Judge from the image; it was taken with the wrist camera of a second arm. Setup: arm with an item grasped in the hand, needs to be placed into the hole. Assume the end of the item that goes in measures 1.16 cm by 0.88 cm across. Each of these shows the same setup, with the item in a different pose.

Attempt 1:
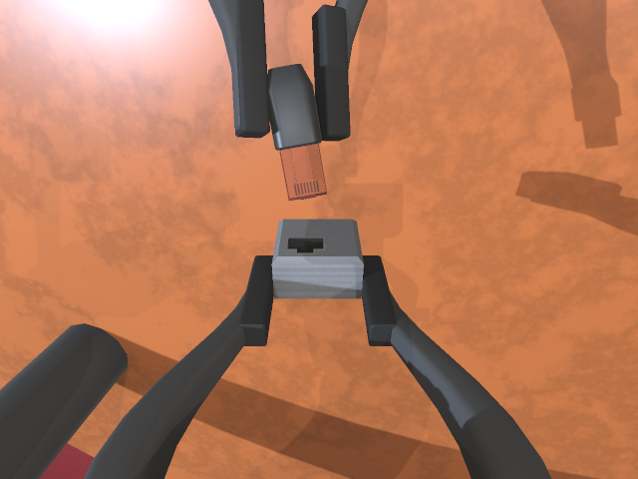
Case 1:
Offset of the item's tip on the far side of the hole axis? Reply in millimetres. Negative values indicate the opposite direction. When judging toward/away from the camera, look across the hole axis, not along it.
-5.4
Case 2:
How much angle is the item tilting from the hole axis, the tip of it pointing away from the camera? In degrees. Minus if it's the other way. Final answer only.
-18.6

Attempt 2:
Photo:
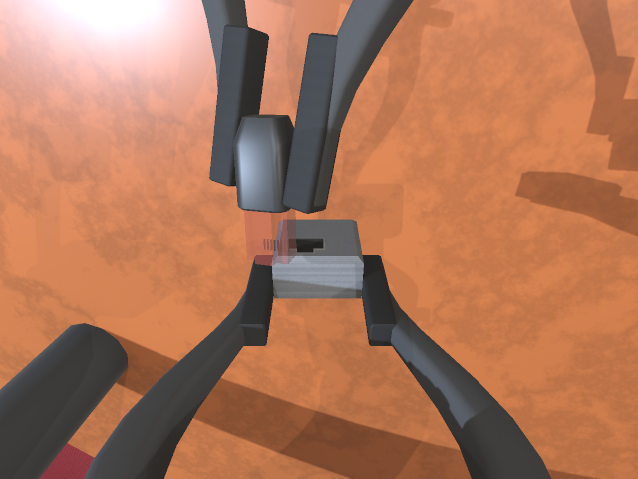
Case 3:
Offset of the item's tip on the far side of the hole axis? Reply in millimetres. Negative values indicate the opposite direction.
-26.1
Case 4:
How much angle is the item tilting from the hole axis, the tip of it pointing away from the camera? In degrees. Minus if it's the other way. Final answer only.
-10.6
